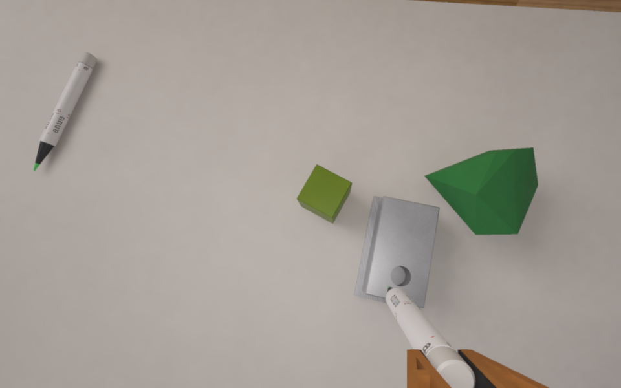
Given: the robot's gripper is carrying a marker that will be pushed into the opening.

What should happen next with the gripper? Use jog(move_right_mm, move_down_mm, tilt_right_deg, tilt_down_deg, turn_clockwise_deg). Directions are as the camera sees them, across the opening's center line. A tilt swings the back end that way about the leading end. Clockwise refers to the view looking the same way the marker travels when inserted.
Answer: jog(10.5, -8.2, -1, -9, 0)
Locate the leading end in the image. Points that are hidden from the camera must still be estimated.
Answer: (388, 287)
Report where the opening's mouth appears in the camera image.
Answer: (400, 276)
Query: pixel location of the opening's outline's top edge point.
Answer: (400, 265)
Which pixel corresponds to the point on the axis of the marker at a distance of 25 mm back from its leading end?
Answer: (395, 296)
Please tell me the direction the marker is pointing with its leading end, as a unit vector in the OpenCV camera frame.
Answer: [0.07, 0.04, 1.00]
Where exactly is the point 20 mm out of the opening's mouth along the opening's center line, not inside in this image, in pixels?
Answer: (406, 277)
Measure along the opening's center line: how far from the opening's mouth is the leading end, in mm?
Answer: Hard to tell when looking along the axis: about 0 to 21 mm. A look from the side would help.
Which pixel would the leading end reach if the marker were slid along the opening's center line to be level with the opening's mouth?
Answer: (387, 286)
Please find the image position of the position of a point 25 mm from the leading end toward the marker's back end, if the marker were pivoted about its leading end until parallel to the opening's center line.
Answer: (394, 290)
